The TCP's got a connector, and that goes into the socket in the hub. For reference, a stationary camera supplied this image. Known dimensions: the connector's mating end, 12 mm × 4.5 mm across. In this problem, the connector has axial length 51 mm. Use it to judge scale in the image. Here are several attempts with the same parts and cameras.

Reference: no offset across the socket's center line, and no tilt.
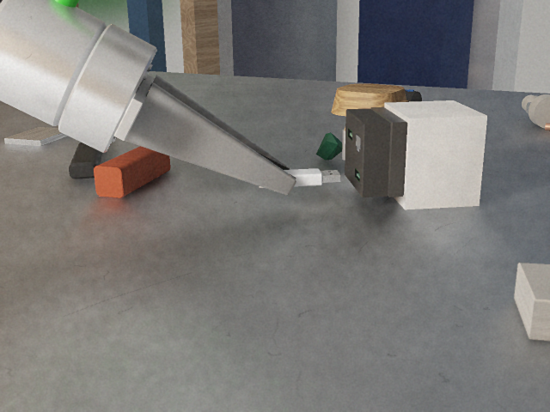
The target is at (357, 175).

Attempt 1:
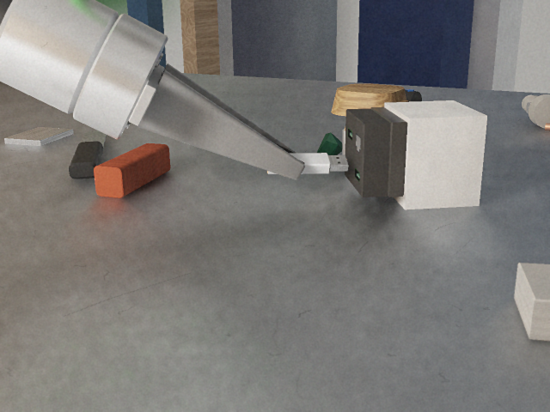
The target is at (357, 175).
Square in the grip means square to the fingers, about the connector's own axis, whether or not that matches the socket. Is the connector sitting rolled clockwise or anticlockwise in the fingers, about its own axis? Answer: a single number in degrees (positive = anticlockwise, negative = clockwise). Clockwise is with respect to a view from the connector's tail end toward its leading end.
-19
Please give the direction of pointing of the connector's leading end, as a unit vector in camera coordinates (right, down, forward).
[0.99, -0.02, 0.11]
